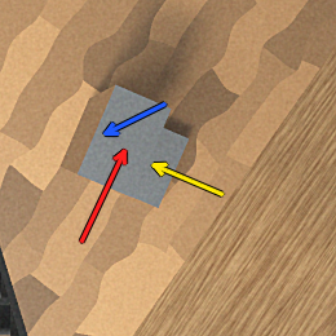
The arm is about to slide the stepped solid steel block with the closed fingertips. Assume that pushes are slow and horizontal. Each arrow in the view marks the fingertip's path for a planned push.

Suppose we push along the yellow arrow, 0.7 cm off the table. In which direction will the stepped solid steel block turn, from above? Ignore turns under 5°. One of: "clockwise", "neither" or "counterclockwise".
neither
